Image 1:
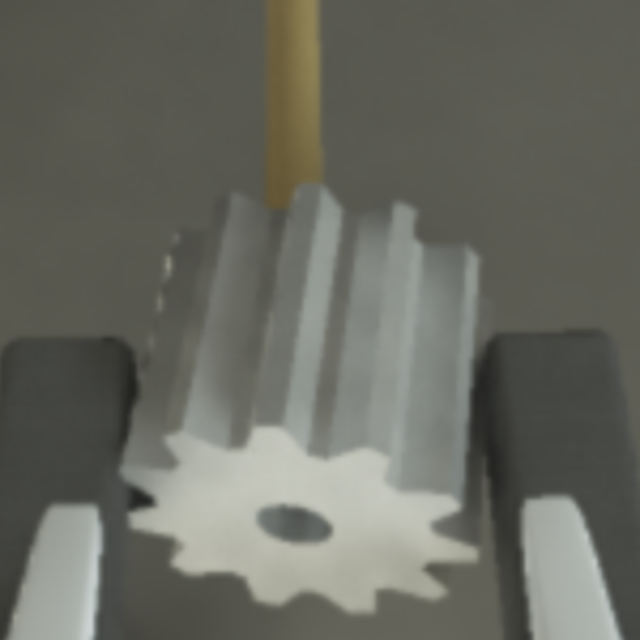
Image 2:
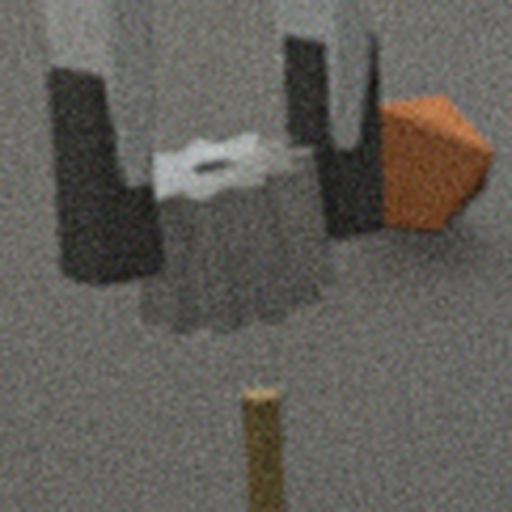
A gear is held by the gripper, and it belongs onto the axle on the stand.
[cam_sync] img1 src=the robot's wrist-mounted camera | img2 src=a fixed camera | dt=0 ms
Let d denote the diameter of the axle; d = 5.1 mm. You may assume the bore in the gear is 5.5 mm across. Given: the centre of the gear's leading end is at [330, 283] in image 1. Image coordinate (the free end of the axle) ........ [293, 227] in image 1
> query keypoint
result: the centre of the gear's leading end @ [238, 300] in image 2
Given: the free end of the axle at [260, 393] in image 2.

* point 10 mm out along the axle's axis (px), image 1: [294, 335]
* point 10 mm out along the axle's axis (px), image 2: [256, 318]
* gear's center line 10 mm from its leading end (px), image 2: [224, 227]
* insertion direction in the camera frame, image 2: [0.02, 0.96, 0.28]
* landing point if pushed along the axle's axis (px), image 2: [242, 378]
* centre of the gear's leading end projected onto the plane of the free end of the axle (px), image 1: [327, 169]

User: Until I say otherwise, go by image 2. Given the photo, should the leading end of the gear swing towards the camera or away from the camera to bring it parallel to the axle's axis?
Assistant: towards

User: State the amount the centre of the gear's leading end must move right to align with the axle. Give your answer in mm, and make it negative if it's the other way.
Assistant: 2

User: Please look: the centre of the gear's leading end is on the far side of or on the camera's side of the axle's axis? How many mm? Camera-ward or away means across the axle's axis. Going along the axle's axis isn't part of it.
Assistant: 8 mm to the far side

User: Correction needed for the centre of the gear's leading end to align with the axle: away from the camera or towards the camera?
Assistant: towards

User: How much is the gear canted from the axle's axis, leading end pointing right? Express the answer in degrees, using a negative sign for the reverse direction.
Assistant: 7.2

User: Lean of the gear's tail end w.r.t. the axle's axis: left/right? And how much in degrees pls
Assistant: 7.2 degrees left

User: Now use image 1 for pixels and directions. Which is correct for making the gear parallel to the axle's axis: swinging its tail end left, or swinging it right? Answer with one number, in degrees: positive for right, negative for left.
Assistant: 9.1

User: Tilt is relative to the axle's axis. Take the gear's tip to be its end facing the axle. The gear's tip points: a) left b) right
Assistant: b
